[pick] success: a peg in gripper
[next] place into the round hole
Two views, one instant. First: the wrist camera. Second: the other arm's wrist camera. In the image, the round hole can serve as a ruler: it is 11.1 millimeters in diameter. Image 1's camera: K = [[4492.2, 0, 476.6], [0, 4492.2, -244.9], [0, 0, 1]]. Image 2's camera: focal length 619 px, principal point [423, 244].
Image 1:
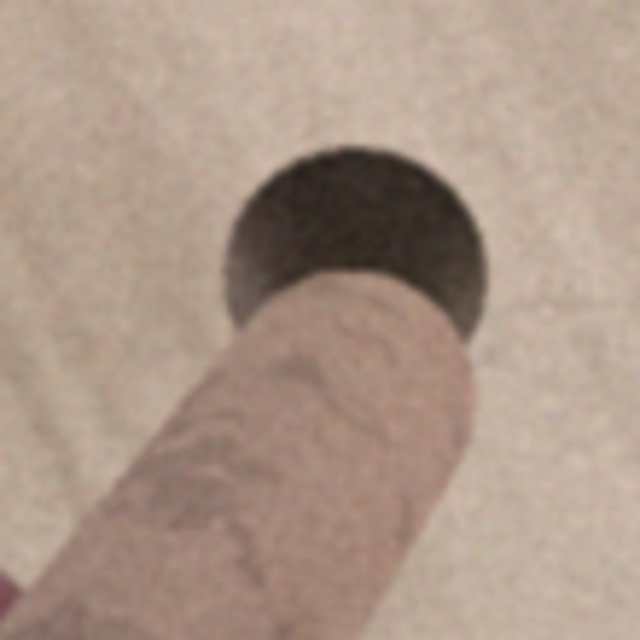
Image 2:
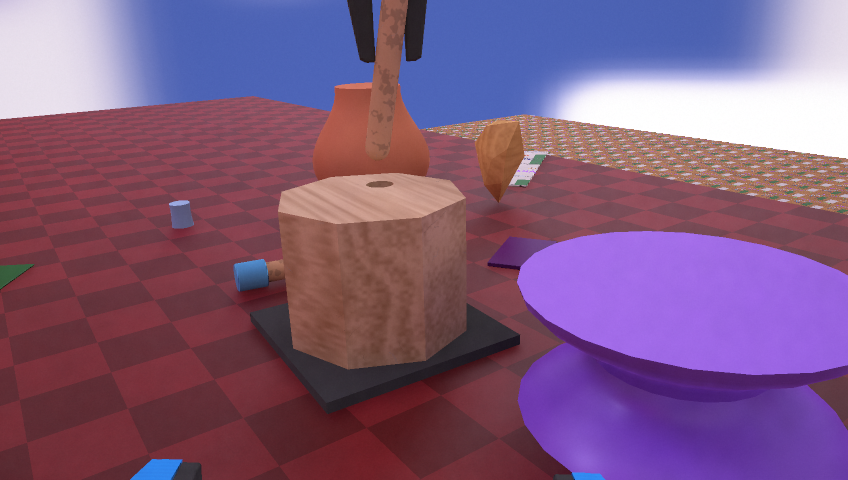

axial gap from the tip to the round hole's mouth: 9.8 mm
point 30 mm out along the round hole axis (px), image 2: [375, 109]
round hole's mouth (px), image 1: [355, 276]
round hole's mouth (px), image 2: [379, 184]

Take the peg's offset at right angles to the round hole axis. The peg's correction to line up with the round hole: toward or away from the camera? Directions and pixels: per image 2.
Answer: Toward
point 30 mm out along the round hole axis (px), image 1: [332, 499]
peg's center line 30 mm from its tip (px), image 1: [199, 616]
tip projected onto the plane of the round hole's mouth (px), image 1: [378, 300]

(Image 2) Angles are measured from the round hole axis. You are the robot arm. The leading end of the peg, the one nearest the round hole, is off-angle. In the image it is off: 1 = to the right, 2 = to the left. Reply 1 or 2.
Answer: 2

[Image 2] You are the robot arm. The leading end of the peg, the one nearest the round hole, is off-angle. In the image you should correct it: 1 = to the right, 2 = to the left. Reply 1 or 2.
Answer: 1
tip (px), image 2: [376, 159]
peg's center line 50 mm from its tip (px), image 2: [391, 29]
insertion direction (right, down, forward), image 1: [0.00, -0.15, 0.99]

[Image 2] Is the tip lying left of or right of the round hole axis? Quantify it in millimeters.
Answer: left, 1.0 mm
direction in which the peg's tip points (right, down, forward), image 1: [0.17, -0.14, 0.98]
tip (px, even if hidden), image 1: [372, 366]
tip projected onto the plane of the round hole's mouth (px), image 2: [377, 183]
